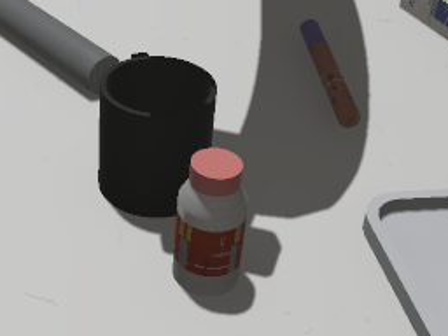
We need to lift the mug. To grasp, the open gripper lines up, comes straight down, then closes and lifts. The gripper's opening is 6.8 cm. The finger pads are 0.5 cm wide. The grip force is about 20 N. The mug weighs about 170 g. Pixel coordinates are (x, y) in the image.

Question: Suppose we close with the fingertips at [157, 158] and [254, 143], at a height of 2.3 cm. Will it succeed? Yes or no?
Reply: Yes
